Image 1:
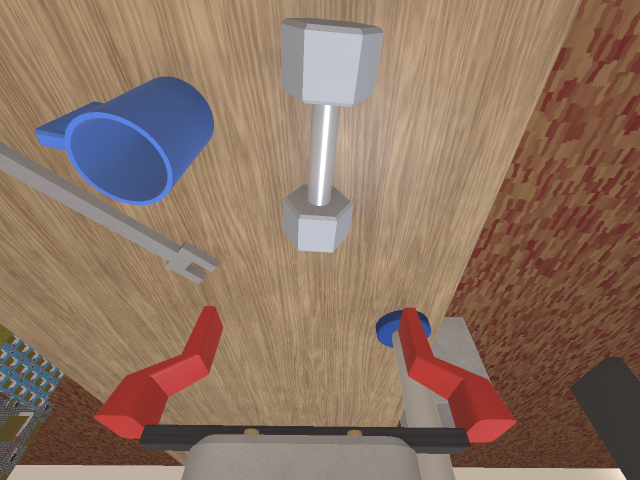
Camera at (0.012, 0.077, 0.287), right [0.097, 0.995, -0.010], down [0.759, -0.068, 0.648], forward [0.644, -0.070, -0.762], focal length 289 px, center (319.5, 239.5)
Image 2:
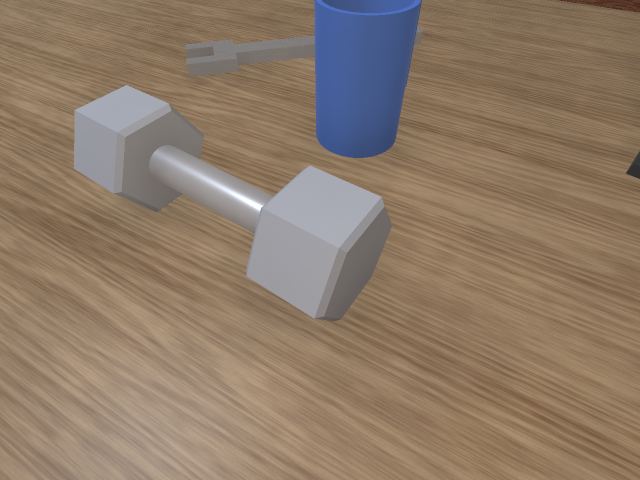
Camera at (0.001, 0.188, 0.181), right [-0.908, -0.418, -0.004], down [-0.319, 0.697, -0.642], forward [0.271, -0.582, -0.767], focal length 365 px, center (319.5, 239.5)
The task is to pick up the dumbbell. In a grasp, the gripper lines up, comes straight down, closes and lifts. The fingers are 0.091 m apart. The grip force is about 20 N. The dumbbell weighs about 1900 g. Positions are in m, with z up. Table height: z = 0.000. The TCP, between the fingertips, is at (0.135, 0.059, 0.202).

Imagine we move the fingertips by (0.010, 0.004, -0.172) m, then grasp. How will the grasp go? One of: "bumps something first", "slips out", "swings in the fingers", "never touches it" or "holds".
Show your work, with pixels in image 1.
Open fingertips: (275, 173) and (368, 174)
Their height above the table: 0.030 m
Way in: clear.
The fingers overlap it by 0.014 m from their tips.
Width at the pads: 0.024 m
Once gripped, the pads press on it head-on.
Weight: about 1900 g
Center of mass: (322, 153), 0.023 m horizontally from the middle of where it's gripped
That's more twist than the pads can resist.
Answer: swings in the fingers

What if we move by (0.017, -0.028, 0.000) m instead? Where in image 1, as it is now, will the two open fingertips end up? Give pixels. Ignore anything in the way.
(179, 338) and (345, 339)

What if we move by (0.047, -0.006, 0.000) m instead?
(235, 363) and (384, 364)

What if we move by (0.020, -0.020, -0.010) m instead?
(201, 325) and (358, 326)

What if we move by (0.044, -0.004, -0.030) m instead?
(246, 318) and (379, 319)

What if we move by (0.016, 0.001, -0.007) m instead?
(234, 324) and (397, 326)

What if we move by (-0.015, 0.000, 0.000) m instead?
(209, 299) and (403, 300)

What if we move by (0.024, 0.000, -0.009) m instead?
(237, 328) and (393, 329)

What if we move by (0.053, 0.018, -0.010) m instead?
(277, 352) and (418, 353)
